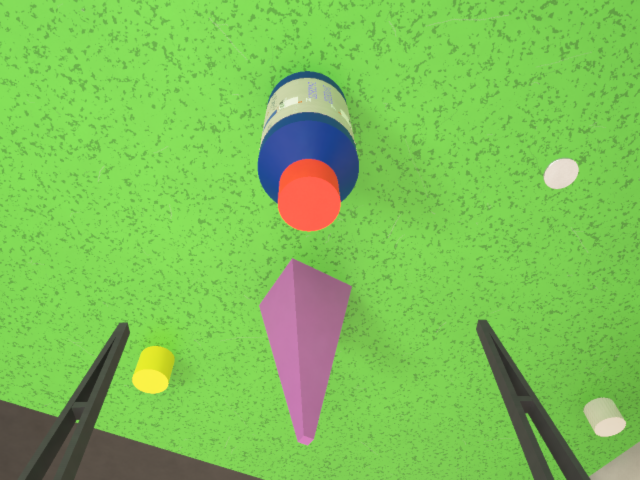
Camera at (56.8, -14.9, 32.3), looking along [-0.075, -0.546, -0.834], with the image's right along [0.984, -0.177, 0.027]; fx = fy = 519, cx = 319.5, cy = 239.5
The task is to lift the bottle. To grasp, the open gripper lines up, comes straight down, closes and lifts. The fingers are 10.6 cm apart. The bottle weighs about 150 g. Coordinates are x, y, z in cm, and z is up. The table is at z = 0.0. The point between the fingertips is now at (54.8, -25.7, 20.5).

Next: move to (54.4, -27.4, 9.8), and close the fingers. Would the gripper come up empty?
Yes.

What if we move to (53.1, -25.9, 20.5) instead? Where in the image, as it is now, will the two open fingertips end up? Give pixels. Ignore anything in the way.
(81, 342) and (424, 338)
